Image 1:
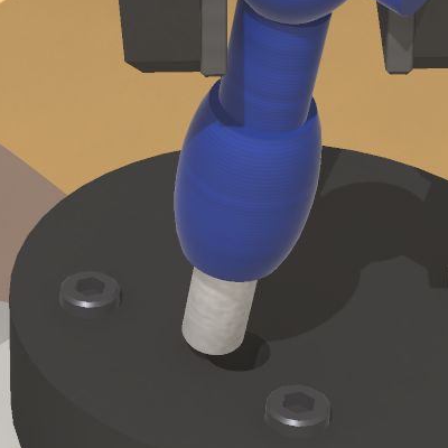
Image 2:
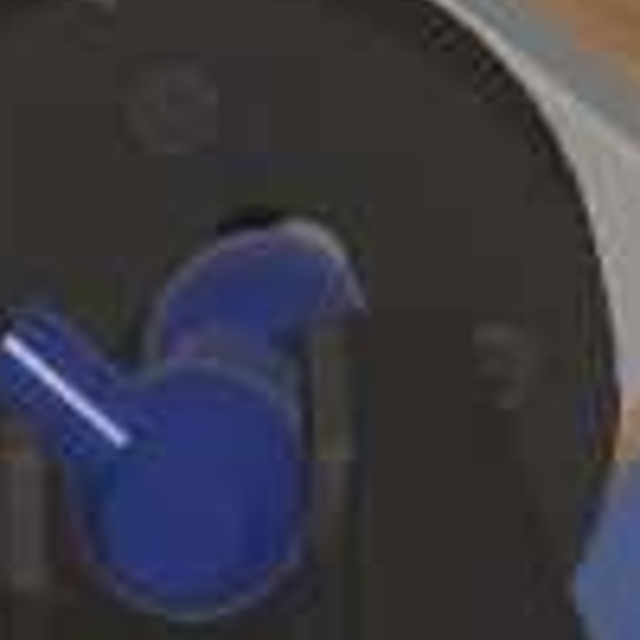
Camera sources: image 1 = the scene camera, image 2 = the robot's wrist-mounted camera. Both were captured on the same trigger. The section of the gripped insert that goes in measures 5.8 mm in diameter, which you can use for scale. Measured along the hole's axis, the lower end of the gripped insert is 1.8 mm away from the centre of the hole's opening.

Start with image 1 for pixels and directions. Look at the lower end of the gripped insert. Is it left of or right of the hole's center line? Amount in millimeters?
Left, 2.4 mm

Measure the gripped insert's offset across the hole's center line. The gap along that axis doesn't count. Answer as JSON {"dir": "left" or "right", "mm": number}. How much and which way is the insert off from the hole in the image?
{"dir": "left", "mm": 2.4}

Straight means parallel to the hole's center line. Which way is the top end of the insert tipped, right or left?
It's tipped right.

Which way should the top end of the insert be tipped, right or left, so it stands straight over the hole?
It should be tipped left.

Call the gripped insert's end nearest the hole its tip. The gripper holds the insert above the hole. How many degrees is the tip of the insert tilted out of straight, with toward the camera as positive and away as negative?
-8°

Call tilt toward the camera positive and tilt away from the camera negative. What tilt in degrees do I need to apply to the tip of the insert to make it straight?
+8°
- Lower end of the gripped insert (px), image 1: (212, 333)
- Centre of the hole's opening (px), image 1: (237, 350)
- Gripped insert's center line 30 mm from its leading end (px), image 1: (266, 85)
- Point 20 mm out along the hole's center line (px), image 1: (249, 172)
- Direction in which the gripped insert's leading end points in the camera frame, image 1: [-0.05, 0.69, 0.72]
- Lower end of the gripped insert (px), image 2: (298, 267)
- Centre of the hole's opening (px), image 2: (260, 254)
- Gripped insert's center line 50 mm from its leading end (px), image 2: (175, 523)
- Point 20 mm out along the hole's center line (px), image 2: (253, 387)
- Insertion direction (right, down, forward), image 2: [0.02, -0.16, 0.99]
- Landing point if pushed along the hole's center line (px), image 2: (299, 256)
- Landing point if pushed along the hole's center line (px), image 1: (211, 348)

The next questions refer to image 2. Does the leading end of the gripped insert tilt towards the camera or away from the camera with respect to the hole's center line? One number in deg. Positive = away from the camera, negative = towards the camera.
+8
